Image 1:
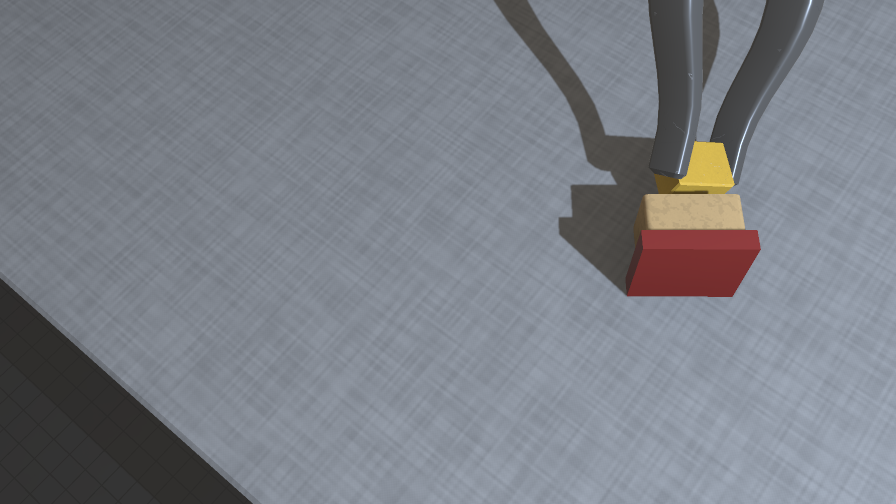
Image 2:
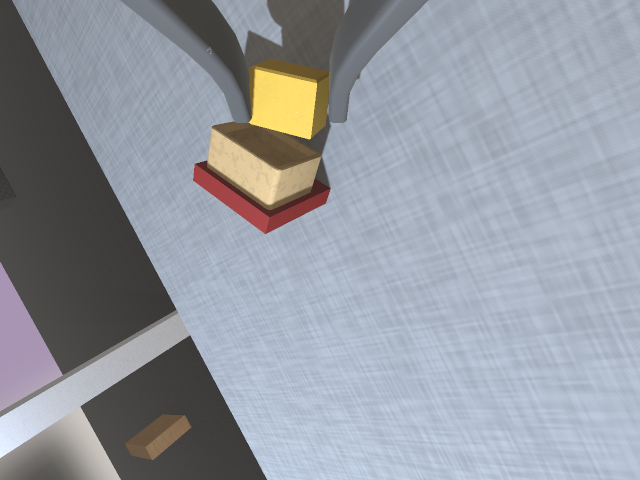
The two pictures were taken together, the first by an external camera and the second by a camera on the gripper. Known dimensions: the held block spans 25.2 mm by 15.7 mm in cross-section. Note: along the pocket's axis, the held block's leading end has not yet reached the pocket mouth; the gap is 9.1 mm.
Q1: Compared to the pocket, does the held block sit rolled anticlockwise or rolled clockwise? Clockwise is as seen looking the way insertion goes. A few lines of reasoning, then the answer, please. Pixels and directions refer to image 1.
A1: Across its leading end, its midline runs from (671, 193) to (722, 195)
Matched to the pocket, that would run from (669, 197) to (726, 191)
So it's rolled about 17° anticlockwise
Final answer: Anticlockwise

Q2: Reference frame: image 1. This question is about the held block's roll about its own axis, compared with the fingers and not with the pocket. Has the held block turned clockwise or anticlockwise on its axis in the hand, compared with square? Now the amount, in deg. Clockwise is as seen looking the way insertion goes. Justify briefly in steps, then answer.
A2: Across its leading end, its midline runs from (671, 193) to (722, 195)
Square in the fingers, that would run from (678, 188) to (716, 200)
So it's rolled about 20° clockwise
Final answer: Clockwise, 20°

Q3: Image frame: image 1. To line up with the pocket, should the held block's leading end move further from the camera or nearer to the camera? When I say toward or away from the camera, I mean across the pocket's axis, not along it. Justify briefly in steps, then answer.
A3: Image 1: leading end at (697, 194), pocket at (684, 211)
Image 2: leading end at (287, 125), pocket at (267, 140)
Let g be the gap along the axis, d the offset away from image 1's camera, and s the offset to the right in image 1
s ≈ 5.9 mm
In image 1 it looks 6.3 mm out along the axis: 0.86 g - 0.5 d = 6.3
In image 2 it looks 6.1 mm across the axis (right is positive): 0.81 d + 0.59 s = 6.1
Solving: g = 9.2 mm, d = 3.2 mm
Final answer: Nearer

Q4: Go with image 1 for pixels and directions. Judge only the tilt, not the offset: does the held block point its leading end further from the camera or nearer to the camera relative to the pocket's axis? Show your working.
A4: Leading end at (697, 194)
10 mm back along its center line: (692, 173)
If it were straight, that would be at (694, 174)
The difference has a component of 1.3 px nearer to the camera
At about 1.31 px/mm, that's 1.3 / 1.31 = 1.0 mm
Its back end leans asin(1.0 / 10) = 6° that way, so its leading end points further from the camera
Final answer: Further
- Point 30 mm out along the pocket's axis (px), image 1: (676, 150)
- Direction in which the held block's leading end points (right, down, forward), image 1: [0.11, 0.90, -0.42]
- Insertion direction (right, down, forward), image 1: [-0.02, 0.88, -0.48]
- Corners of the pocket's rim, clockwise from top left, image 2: (224, 128), (258, 121), (310, 152), (278, 162)
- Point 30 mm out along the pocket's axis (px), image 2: (283, 64)
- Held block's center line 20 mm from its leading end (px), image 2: (291, 71)
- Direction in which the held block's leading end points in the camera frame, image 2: [-0.12, 0.81, 0.57]
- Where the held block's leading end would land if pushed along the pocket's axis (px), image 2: (282, 147)
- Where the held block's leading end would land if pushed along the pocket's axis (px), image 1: (700, 213)
